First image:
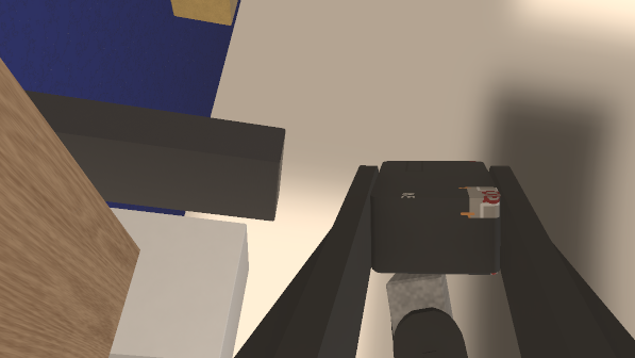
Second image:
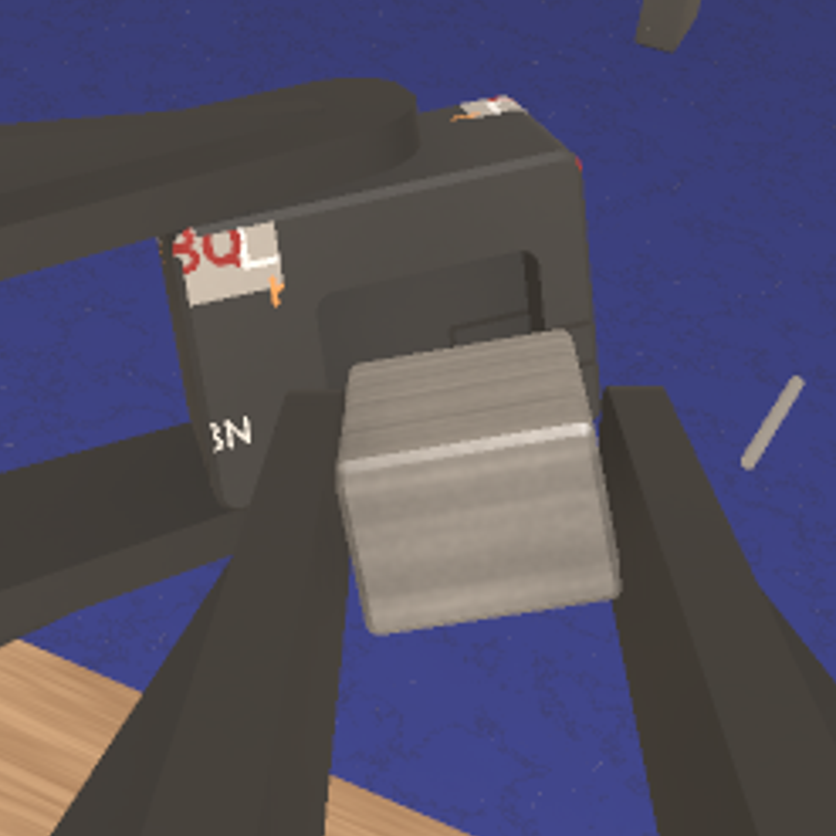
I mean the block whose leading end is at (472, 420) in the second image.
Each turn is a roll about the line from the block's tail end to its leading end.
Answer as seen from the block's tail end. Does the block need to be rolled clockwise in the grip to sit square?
Yes
